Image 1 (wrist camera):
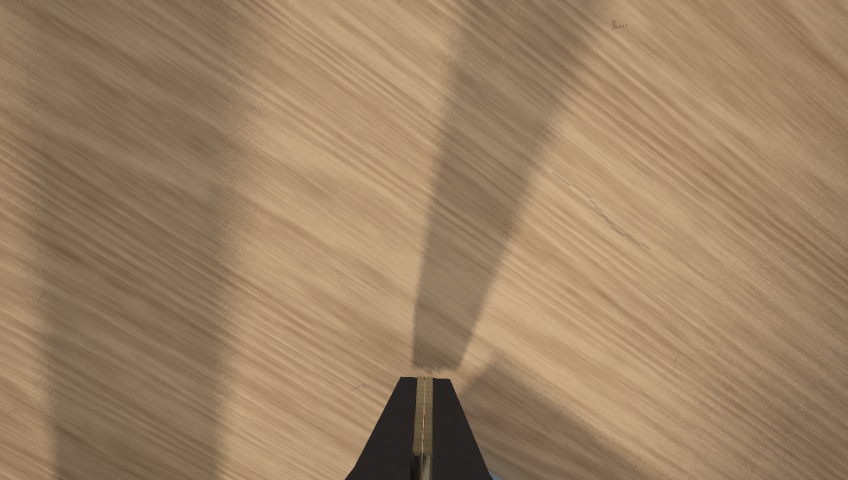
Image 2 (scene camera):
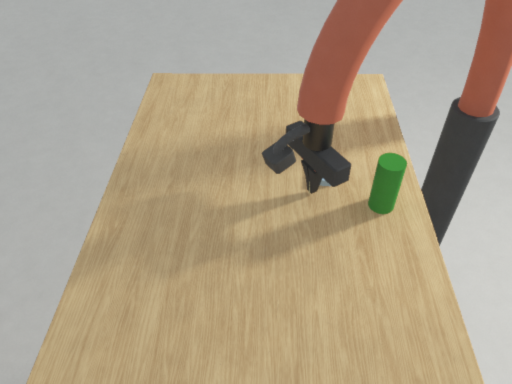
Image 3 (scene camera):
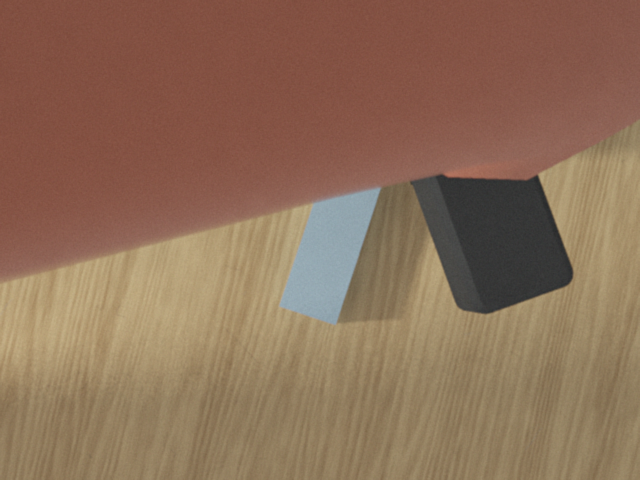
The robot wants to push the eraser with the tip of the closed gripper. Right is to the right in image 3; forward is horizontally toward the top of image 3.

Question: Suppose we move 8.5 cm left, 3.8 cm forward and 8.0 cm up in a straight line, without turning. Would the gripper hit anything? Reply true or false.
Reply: true
